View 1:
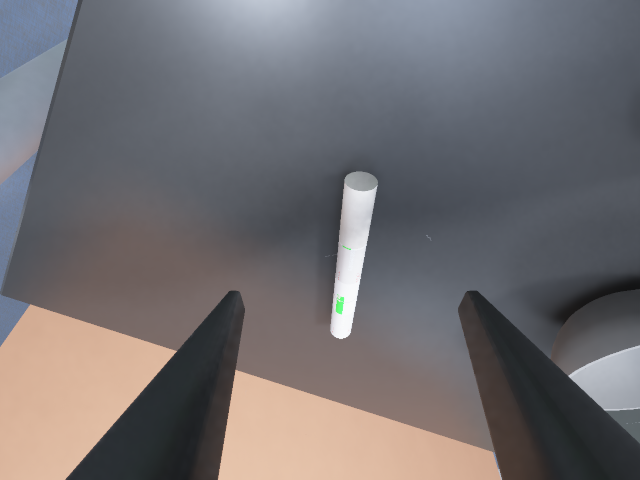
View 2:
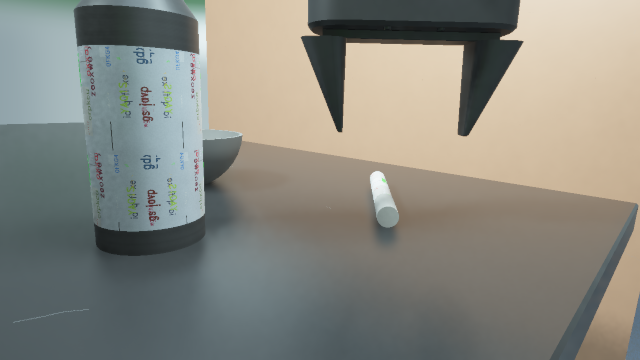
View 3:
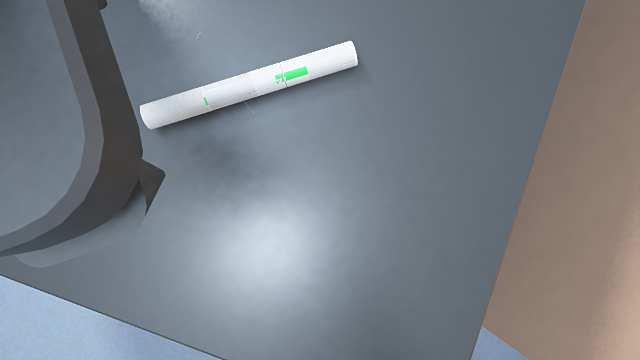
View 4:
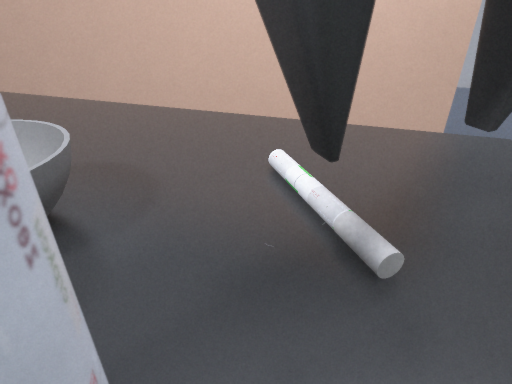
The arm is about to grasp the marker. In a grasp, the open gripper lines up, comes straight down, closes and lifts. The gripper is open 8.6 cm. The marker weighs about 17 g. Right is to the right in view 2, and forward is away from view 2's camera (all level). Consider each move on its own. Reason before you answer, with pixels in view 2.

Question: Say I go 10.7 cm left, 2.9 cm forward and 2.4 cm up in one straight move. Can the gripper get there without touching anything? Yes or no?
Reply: Path of the gripper's tip: (400, 133) to (261, 95)
Height above the table: 6.8 cm to 9.3 cm
Nothing is in the way.
Answer: Yes

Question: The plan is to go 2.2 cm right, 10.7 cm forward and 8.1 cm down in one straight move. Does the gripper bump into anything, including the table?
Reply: Path of the gripper's tip: (400, 133) to (395, 202)
Height above the table: 6.8 cm to -1.2 cm
After 11.5 cm, a finger hits the table at (349, 191).
Answer: Yes.

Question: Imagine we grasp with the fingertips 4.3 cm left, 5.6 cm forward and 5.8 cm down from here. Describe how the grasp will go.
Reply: Open fingertips: (288, 188) and (383, 192)
Their height above the table: 1.1 cm
Way in: a finger hits the marker at (383, 185).
Answer: A finger hits the marker on the way in.
